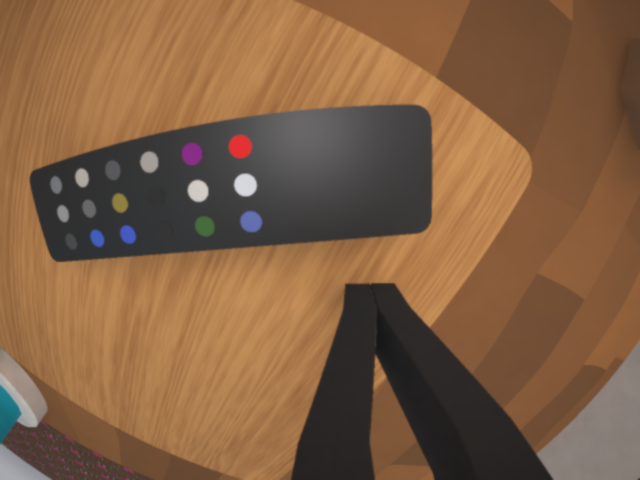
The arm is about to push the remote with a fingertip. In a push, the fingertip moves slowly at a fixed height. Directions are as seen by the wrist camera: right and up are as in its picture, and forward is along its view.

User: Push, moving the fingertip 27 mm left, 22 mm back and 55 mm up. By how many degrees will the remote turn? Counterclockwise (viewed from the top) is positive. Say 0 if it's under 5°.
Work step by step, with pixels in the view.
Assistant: The push goes from (368, 304) to (297, 151).
In the view, it goes mostly up.
The center of mass is at (196, 186).
The push's line passes right of the center of mass.
Pushing up, right of the center of mass, turns it counterclockwise.
Answer: 24

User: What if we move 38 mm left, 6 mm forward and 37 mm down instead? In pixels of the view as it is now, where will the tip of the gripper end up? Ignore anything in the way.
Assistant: (277, 380)
